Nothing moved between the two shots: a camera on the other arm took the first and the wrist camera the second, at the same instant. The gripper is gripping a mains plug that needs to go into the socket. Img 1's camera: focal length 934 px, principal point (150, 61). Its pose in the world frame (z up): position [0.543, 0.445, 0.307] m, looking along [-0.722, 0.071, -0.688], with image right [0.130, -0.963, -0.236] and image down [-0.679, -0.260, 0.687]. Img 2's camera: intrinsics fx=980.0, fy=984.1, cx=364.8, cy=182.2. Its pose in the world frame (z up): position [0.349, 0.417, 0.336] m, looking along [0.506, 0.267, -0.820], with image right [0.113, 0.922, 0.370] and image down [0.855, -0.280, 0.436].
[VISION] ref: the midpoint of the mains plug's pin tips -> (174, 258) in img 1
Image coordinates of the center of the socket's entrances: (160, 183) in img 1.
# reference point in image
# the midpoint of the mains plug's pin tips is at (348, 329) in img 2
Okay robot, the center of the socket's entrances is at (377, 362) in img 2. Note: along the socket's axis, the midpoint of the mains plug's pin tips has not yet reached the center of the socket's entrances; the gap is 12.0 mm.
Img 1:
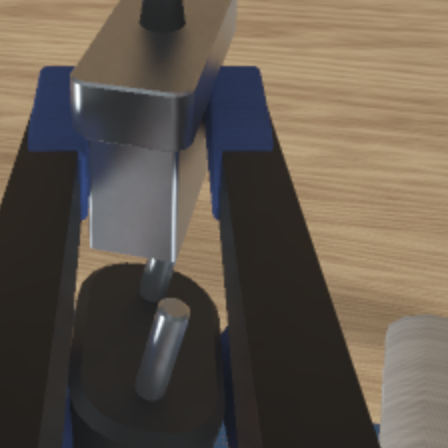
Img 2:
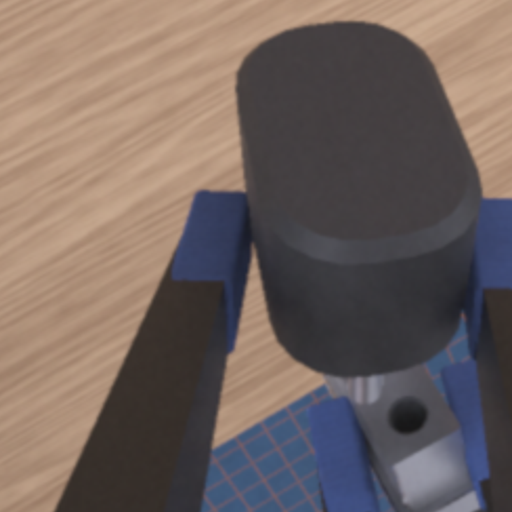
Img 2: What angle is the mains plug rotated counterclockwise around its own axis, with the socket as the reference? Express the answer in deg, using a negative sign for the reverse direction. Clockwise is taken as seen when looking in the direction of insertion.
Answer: -13

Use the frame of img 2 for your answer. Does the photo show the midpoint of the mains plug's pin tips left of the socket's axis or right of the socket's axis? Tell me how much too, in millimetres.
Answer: Left, 2.1 mm

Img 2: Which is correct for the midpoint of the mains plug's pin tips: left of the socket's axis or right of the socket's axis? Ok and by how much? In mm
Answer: Left, 2.1 mm

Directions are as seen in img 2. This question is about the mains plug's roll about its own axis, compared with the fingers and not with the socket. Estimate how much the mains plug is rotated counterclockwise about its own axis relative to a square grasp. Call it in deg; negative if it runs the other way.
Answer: 14

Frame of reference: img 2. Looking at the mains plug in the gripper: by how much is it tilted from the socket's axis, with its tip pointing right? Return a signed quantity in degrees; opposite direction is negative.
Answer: -12

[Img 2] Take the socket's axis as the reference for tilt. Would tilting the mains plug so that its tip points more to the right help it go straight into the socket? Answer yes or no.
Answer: yes

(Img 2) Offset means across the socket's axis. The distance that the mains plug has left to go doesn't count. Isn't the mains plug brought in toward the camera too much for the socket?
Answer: Yes

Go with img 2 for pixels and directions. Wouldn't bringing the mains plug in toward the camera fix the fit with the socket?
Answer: No
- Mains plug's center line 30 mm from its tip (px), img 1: (130, 406)
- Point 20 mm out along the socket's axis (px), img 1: (159, 296)
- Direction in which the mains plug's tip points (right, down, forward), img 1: [0.21, -0.86, -0.47]
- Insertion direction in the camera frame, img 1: [0.00, -0.88, -0.48]
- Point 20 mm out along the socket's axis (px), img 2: (350, 284)
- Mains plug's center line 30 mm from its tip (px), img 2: (351, 174)
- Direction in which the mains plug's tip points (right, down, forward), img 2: [-0.02, 0.68, 0.74]
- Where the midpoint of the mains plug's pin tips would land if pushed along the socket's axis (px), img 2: (364, 373)
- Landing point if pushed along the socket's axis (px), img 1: (176, 188)
